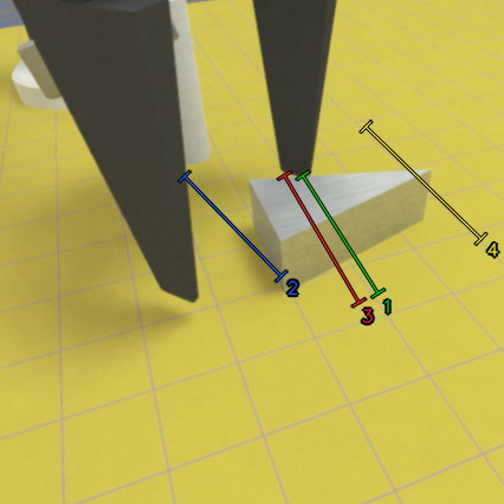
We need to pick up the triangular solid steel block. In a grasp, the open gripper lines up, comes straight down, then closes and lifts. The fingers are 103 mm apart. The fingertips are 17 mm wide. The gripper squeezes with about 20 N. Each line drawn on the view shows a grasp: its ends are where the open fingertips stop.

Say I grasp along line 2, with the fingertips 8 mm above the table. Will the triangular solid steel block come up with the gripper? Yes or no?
No
